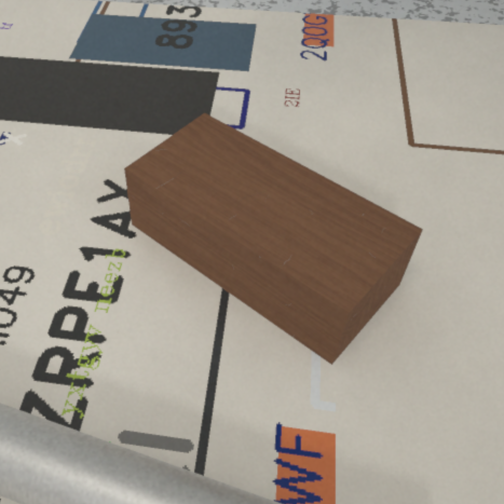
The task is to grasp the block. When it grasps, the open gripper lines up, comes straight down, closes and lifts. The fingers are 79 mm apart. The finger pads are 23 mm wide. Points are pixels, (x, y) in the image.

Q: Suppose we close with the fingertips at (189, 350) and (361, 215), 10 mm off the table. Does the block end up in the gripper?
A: Yes
